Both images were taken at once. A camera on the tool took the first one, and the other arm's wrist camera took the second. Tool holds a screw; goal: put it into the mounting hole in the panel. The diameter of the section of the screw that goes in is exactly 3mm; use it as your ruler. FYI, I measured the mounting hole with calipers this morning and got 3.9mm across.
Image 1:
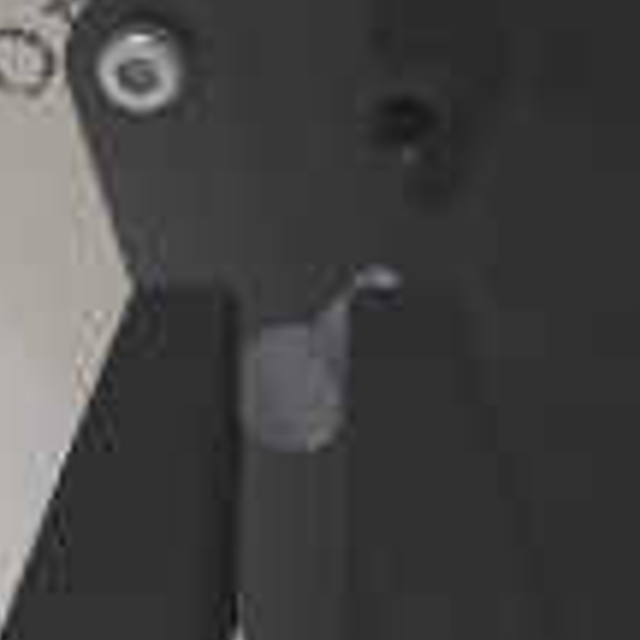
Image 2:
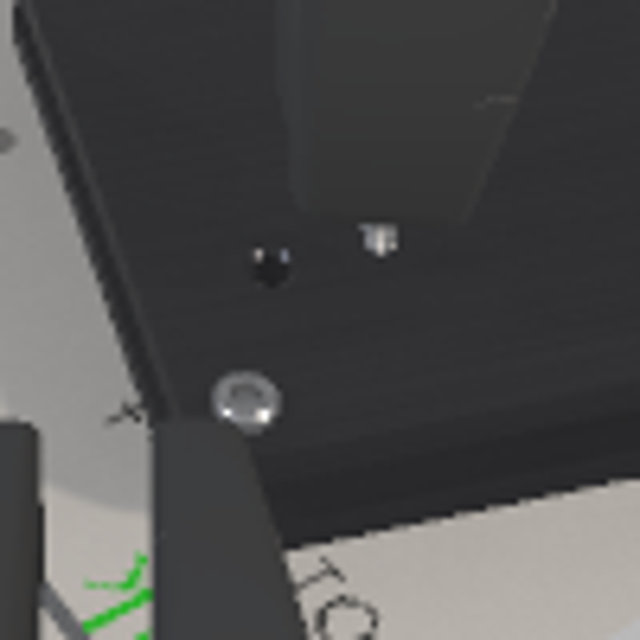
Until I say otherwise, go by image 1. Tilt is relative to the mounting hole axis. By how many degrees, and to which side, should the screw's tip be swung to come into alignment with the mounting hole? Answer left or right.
14 degrees, left
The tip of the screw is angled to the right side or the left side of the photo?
It is angled to the right side.
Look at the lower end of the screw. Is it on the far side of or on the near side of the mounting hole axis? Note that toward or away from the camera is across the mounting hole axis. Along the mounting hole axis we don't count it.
far side
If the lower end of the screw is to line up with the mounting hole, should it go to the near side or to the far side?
near side
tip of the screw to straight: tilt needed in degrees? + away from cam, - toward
-5°
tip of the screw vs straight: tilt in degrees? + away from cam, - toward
+5°
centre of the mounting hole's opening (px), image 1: (405, 125)
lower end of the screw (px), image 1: (381, 288)
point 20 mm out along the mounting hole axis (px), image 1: (357, 298)
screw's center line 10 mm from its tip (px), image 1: (323, 352)
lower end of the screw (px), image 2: (381, 240)
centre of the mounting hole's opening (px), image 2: (270, 267)
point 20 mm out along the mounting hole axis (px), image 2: (279, 102)
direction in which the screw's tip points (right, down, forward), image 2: [0.14, 0.62, 0.77]
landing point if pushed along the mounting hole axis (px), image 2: (378, 273)
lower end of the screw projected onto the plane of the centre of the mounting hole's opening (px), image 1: (390, 252)
